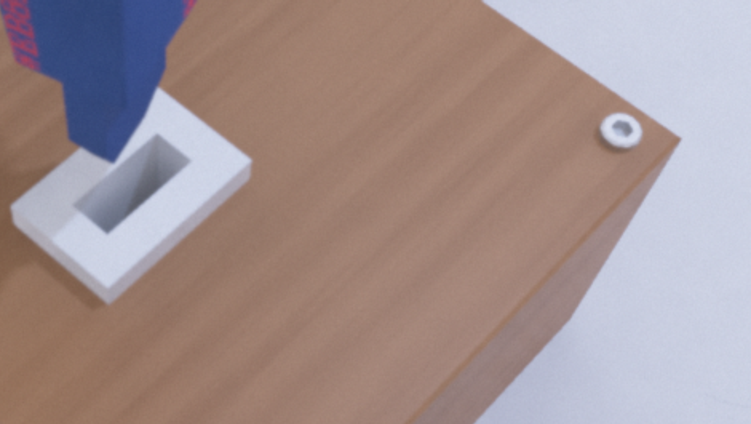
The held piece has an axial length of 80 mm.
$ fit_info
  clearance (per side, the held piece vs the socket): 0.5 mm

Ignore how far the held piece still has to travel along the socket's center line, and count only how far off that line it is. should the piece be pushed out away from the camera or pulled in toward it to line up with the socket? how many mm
pulled in toward the camera, 1.5 mm
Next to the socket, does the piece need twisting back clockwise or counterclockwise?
clockwise
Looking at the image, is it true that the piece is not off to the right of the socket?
Yes
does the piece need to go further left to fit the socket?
no
